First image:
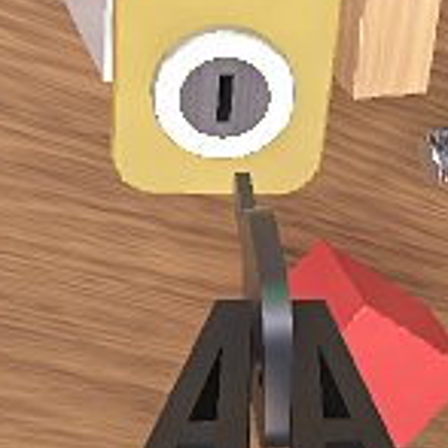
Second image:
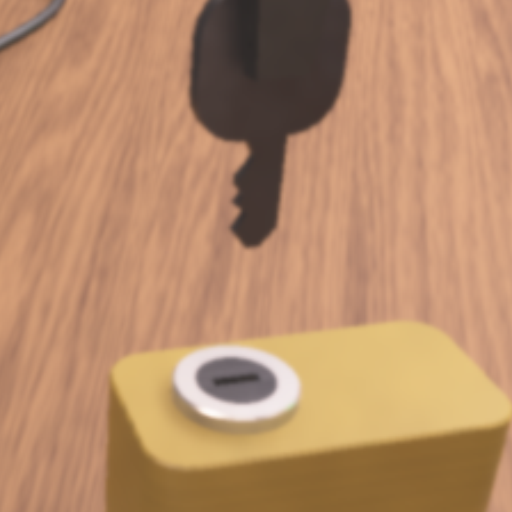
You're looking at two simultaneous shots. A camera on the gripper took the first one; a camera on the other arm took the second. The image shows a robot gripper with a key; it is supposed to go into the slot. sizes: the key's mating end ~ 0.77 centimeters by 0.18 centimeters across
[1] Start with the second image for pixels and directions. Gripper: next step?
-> Roll the key 5° clockwise, as seen from its rear end. Then guide it straight in.
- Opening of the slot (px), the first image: (224,98)
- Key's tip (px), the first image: (240,186)
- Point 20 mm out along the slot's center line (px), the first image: (237,165)
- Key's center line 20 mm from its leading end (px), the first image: (256,275)
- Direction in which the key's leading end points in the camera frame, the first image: [-0.19, -0.49, 0.85]
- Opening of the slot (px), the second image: (236,379)
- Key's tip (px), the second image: (250,245)
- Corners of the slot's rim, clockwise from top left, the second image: (211,379), (256,373), (261,380), (215,386)
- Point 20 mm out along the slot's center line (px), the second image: (247,275)
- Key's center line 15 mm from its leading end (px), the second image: (259,155)
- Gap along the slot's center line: 25.3 mm
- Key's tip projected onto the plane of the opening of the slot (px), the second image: (235,379)
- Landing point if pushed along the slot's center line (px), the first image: (224,98)
